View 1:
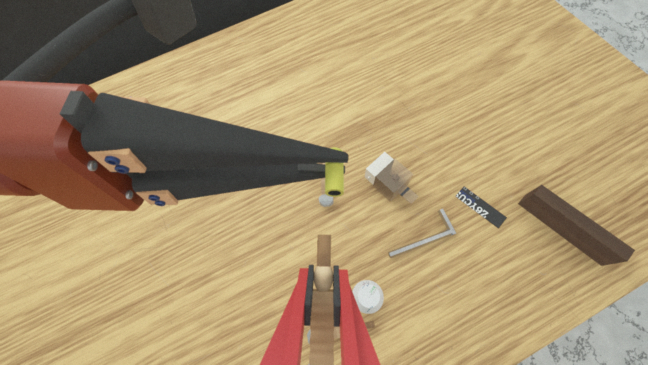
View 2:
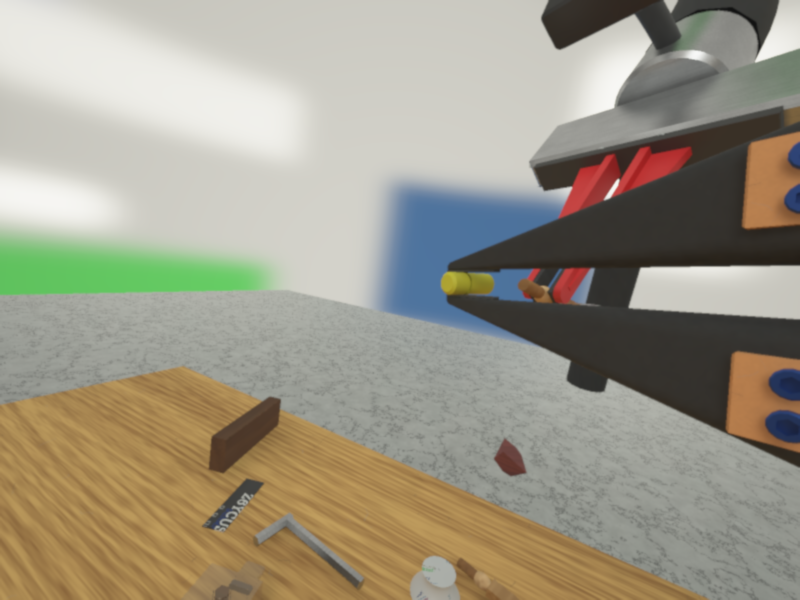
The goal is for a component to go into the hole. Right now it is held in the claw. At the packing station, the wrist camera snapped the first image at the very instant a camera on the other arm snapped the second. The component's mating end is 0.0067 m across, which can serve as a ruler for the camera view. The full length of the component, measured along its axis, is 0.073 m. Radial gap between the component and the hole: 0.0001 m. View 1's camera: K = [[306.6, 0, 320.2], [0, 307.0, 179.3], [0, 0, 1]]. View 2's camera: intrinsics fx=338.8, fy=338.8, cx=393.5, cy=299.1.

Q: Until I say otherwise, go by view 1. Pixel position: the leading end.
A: (324, 234)

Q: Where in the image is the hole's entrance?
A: (334, 193)

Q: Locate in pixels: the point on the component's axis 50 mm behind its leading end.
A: (321, 344)

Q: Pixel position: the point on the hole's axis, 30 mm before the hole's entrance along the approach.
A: (334, 250)

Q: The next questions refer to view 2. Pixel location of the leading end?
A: (523, 284)

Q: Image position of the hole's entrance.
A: (485, 284)

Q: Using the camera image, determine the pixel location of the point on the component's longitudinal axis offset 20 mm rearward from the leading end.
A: (543, 295)

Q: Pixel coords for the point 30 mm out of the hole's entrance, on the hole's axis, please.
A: (523, 285)

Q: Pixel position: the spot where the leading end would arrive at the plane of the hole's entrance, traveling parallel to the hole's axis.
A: (494, 283)

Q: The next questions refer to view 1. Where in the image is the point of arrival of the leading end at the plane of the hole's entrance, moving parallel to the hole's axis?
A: (325, 192)

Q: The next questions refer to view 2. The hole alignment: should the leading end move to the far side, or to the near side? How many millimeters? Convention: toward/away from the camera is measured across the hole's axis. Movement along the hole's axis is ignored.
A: Far side, 4.9 mm

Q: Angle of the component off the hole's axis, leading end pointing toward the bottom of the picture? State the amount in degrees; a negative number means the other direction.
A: -16

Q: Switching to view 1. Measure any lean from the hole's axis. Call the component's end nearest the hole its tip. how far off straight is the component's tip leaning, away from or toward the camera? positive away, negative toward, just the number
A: -16°

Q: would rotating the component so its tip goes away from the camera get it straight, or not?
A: yes
